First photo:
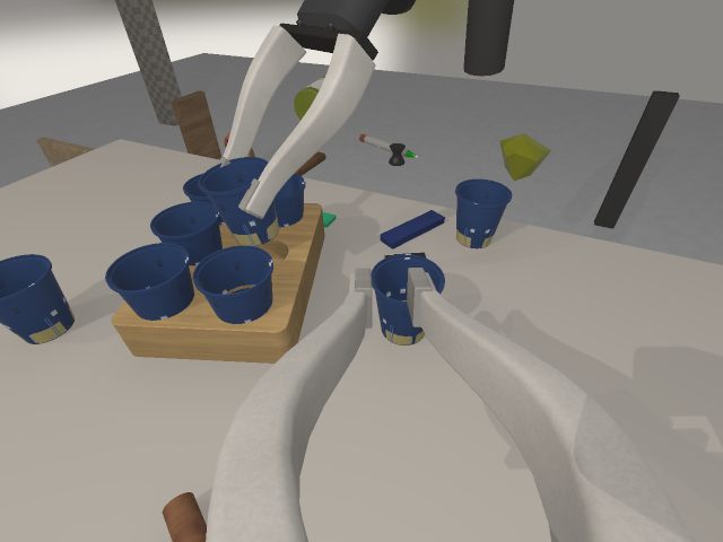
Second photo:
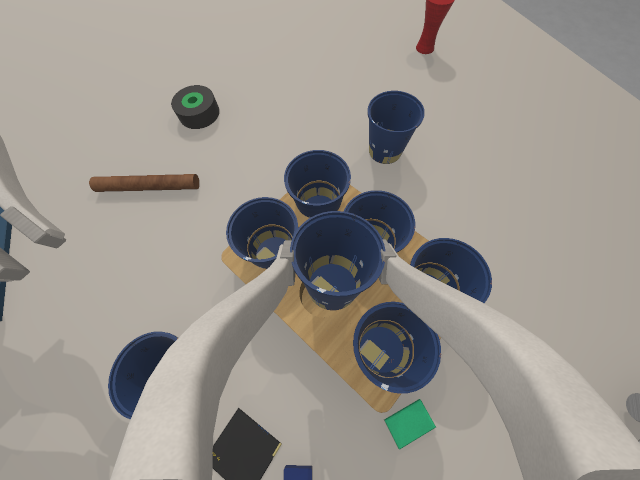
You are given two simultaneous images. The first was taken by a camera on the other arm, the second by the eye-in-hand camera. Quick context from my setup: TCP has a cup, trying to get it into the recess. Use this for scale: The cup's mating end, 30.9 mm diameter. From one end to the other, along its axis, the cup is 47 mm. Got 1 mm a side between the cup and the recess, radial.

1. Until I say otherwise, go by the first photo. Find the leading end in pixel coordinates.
[257, 233]
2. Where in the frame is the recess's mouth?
[265, 253]
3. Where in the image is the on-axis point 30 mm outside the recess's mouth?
[257, 218]
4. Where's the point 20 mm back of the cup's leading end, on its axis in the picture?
[248, 209]
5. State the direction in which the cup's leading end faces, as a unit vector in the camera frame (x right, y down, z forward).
[0.12, 0.73, 0.67]
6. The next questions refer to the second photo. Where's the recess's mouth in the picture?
[324, 292]
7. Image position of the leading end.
[332, 285]
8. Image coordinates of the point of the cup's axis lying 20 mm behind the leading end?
[334, 272]
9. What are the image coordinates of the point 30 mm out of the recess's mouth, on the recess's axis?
[323, 280]
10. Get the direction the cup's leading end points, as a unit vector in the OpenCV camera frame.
[-0.01, 0.49, 0.87]
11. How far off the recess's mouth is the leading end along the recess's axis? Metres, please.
0.015 m
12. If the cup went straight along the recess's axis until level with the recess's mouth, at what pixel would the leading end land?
[332, 291]
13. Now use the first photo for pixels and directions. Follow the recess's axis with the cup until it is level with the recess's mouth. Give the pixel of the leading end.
[261, 249]
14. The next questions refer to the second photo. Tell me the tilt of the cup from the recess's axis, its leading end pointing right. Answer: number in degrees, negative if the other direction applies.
-2
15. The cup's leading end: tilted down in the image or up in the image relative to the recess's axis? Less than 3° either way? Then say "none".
Down
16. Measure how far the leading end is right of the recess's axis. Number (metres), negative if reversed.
0.005
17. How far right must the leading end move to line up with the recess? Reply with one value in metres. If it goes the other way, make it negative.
-0.005
